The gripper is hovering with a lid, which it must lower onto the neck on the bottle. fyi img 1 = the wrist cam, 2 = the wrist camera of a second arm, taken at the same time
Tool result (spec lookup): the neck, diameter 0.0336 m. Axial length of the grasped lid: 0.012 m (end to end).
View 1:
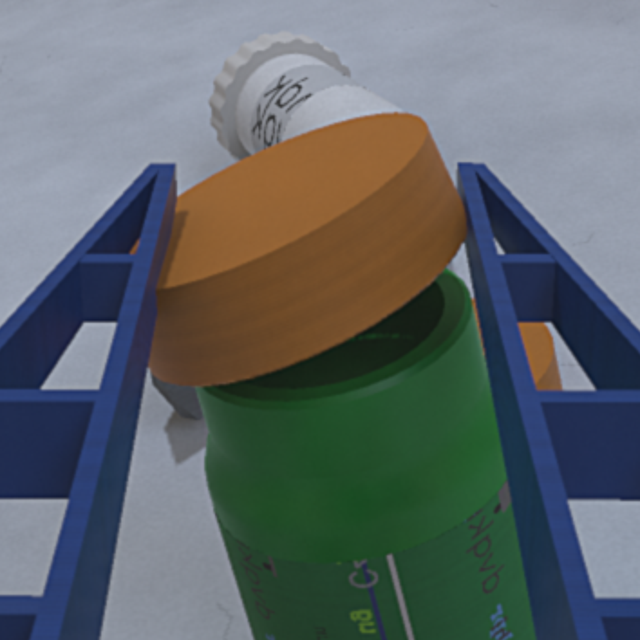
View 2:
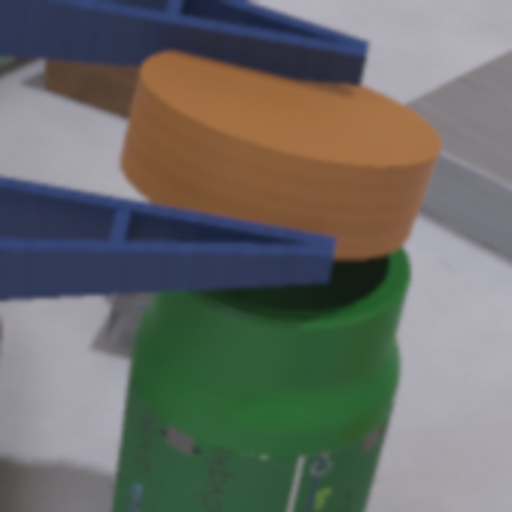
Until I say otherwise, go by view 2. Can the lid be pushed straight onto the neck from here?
Not yet. Swing the lid's upper end 6° to the left and 12° nearer to the camera, pivoting on its bottom. Shift the lid 4.2 mm to the right and 0.8 mm nearer to the camera. Then guide it straight on.
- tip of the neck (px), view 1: (327, 320)
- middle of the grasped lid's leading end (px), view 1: (306, 287)
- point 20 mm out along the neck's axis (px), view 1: (287, 167)
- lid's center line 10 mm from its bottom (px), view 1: (269, 210)
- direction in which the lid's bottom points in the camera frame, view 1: [0.42, 0.88, 0.23]
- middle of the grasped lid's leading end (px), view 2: (264, 195)
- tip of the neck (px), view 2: (286, 251)
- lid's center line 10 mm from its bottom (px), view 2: (287, 118)
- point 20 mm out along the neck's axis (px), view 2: (314, 107)
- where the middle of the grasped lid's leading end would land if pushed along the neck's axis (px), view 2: (255, 243)
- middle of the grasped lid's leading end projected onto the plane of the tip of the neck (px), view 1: (320, 340)
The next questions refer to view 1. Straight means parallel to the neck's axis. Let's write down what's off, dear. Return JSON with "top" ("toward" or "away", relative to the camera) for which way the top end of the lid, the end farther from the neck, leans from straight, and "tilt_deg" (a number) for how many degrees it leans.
{"top": "away", "tilt_deg": 8}
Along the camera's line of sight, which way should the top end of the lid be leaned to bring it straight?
Toward the camera
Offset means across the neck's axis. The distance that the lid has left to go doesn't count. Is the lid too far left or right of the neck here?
left
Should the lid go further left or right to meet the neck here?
right
